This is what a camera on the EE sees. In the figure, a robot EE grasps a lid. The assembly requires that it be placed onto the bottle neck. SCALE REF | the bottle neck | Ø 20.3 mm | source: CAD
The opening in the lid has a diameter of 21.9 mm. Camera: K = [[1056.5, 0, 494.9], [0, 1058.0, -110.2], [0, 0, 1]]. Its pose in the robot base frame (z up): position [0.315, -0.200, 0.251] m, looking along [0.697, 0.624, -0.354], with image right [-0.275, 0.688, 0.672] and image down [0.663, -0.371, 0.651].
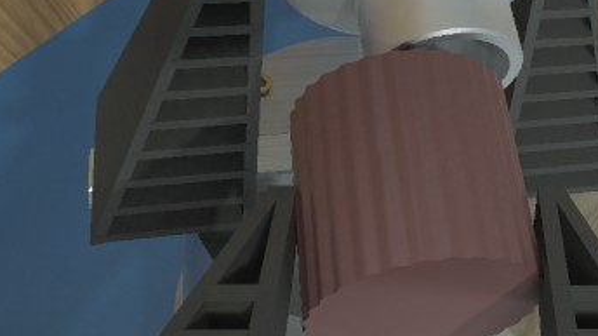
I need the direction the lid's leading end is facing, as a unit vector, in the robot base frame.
[0.03, 0.56, -0.83]

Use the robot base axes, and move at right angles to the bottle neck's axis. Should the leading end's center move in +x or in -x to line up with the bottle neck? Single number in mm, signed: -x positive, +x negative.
+2

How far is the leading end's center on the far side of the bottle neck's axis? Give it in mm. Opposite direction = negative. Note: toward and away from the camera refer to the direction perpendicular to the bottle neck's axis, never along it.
0

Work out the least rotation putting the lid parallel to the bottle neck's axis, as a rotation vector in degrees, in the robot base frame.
[-2, 1, 1]

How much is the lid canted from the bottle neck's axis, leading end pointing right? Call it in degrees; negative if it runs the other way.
+1

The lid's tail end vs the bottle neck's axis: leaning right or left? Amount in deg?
Left, 1°
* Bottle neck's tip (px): (446, 75)
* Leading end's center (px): (398, 110)
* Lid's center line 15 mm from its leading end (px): (414, 223)
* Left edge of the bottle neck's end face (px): (371, 91)
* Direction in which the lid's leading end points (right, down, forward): [-0.18, -0.73, 0.66]
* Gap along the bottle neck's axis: 4 mm
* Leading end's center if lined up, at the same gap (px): (452, 101)
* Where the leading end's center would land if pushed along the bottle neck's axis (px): (394, 84)
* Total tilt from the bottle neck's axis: 3°
